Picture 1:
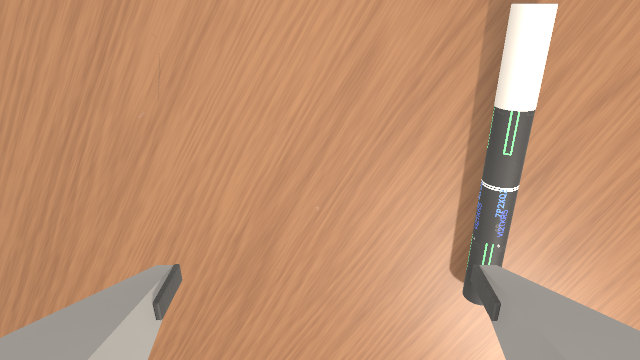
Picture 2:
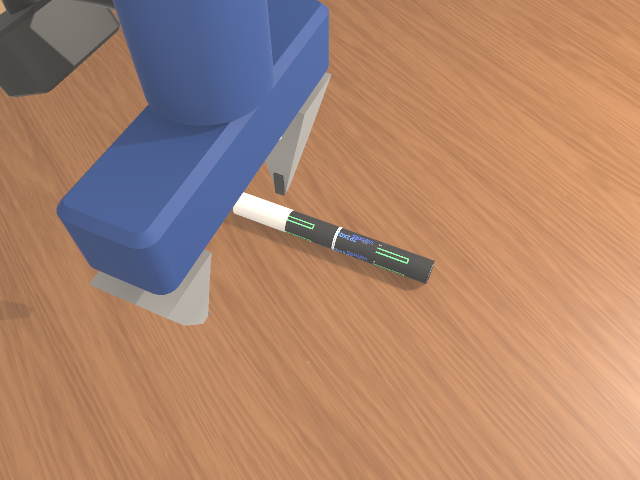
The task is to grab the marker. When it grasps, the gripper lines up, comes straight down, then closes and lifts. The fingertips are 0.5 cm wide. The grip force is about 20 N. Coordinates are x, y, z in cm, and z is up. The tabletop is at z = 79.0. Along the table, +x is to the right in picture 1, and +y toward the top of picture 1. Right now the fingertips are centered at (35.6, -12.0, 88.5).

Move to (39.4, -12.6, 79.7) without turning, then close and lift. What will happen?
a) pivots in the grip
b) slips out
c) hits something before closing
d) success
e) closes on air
c

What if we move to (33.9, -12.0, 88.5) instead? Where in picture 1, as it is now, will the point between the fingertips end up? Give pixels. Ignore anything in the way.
(260, 271)

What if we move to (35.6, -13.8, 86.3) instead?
(325, 276)

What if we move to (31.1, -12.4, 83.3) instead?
(204, 196)

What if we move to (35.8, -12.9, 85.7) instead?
(332, 243)
